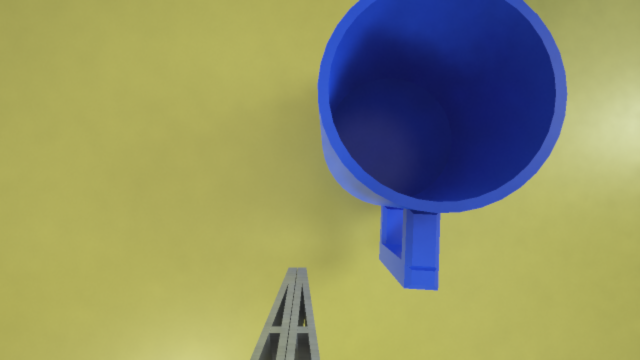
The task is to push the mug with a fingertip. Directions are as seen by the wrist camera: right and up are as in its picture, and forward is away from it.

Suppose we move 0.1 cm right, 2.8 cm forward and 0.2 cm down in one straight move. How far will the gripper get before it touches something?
All the way
